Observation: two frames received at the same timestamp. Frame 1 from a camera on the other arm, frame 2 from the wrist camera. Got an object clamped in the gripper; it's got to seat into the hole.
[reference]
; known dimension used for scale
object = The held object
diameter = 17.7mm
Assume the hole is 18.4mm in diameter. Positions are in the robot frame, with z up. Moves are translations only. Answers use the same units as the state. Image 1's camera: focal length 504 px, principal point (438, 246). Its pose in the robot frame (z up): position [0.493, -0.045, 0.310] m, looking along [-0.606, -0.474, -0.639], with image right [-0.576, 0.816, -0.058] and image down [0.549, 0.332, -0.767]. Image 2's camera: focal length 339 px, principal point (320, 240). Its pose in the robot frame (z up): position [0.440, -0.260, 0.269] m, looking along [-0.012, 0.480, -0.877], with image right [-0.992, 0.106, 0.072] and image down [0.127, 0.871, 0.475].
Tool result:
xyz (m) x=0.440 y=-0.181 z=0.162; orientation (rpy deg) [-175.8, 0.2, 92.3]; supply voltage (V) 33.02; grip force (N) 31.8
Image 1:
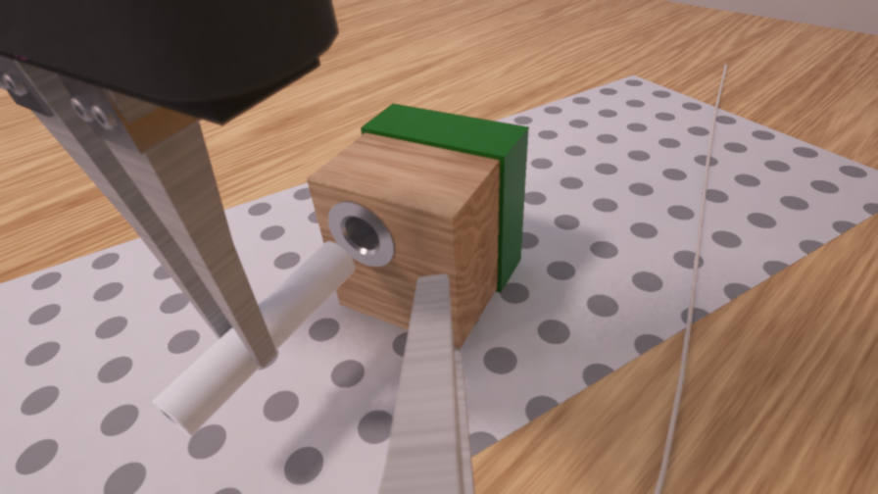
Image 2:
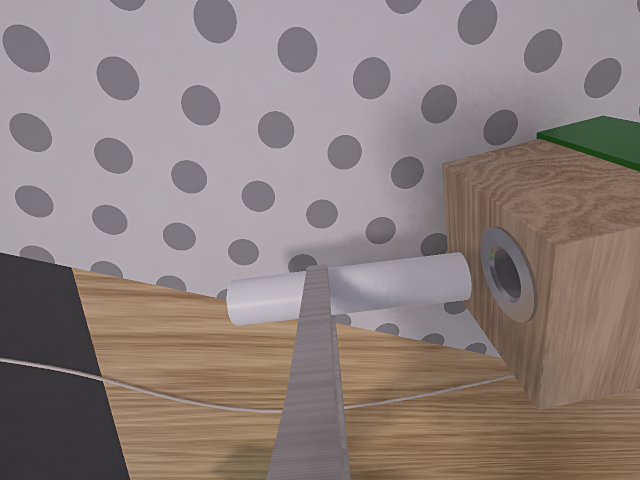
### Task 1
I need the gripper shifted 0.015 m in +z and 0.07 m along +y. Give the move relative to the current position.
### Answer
x=0.000 y=0.070 z=0.015
